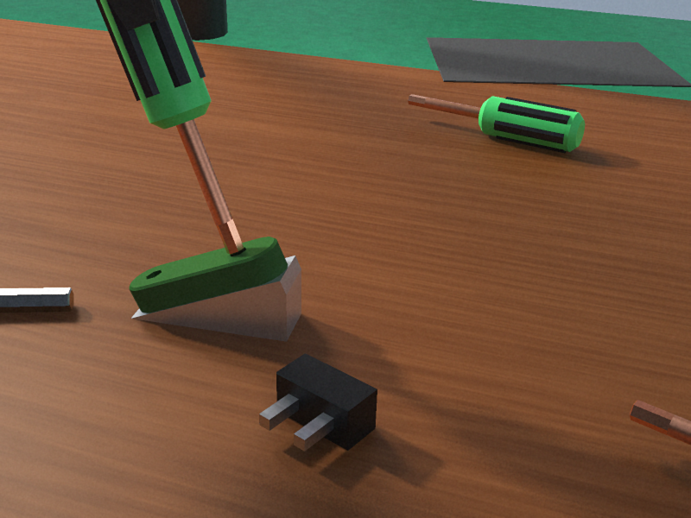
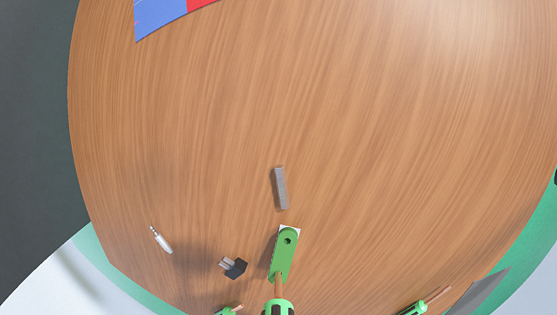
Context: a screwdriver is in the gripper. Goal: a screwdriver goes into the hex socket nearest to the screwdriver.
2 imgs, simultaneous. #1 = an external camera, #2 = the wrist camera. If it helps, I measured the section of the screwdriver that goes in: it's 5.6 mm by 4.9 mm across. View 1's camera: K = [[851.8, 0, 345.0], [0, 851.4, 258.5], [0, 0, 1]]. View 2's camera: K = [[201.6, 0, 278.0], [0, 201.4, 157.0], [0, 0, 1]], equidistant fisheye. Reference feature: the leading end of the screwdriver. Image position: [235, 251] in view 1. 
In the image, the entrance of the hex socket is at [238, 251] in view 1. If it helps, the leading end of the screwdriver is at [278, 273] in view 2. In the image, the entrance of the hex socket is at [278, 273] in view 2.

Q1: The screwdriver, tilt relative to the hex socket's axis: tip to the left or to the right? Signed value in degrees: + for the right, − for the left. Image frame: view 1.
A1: -3
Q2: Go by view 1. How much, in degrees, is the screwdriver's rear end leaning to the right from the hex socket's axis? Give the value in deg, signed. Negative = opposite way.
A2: 3
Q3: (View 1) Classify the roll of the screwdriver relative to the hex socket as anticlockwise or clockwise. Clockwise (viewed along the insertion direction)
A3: Anticlockwise
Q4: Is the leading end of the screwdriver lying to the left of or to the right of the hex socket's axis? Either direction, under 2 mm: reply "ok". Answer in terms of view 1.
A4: ok
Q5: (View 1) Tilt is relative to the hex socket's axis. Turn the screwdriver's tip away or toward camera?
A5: away
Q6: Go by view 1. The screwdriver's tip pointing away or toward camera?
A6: toward
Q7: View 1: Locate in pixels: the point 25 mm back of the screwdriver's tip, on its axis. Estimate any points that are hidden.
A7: [206, 175]
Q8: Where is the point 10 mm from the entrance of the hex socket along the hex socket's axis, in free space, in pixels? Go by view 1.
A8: [224, 223]
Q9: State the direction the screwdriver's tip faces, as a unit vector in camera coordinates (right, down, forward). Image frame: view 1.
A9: [0.33, 0.91, 0.26]
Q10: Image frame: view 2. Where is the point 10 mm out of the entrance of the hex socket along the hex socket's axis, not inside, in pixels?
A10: [277, 279]
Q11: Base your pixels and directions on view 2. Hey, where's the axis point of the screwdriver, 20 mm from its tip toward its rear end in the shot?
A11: [278, 287]
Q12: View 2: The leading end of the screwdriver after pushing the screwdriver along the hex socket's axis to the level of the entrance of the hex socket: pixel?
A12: [278, 273]
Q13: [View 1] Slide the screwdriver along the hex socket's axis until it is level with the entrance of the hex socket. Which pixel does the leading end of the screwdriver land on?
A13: [236, 252]
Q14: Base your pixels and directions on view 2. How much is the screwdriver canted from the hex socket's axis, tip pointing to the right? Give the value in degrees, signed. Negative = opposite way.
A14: -6
